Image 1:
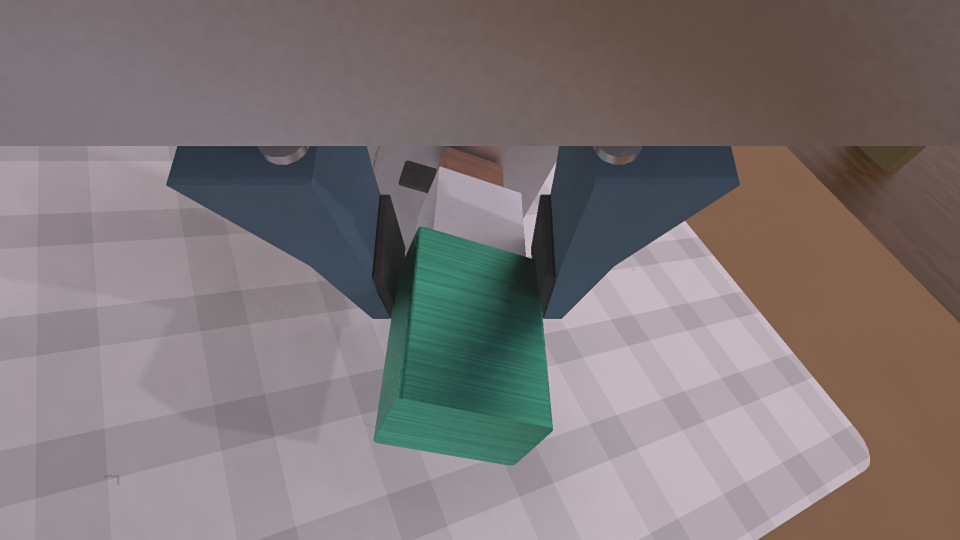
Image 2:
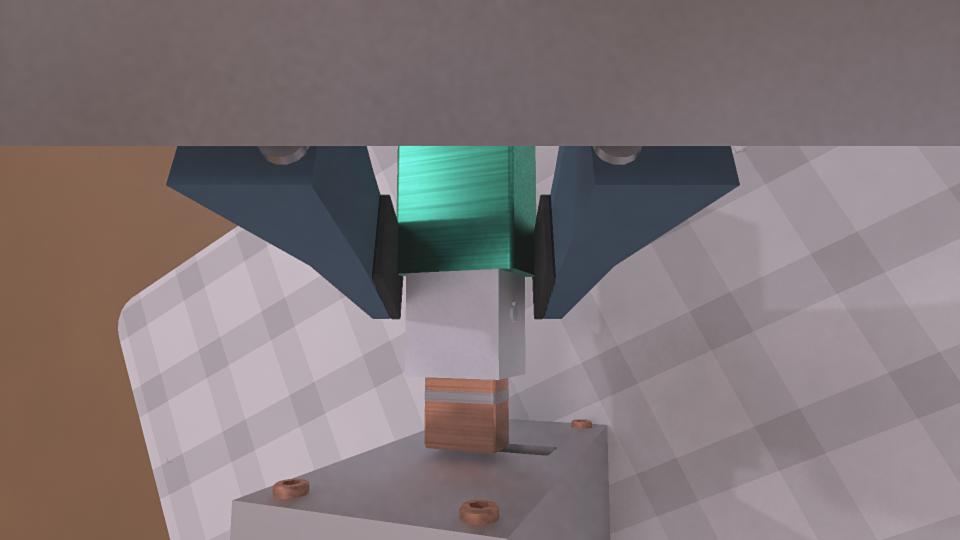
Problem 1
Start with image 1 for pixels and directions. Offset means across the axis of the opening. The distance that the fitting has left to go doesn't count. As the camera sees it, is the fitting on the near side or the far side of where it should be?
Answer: the near side
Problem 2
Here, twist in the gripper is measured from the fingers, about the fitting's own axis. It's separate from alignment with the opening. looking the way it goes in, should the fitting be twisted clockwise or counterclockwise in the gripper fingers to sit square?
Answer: counterclockwise
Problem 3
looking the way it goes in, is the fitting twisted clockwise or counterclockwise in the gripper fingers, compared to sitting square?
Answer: clockwise
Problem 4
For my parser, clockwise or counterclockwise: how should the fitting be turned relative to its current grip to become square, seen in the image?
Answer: counterclockwise
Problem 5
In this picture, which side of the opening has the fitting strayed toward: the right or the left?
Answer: It has strayed toward the right.
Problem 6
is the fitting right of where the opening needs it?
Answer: yes
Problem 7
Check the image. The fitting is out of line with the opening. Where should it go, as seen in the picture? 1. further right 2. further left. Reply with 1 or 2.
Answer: 2
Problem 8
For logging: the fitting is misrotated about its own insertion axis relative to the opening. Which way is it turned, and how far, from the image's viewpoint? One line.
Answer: clockwise 2 degrees
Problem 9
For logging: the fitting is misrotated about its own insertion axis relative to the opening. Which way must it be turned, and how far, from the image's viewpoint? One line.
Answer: counterclockwise 2 degrees
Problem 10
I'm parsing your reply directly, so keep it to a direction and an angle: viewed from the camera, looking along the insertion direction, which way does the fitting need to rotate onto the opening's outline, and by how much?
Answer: counterclockwise 2°
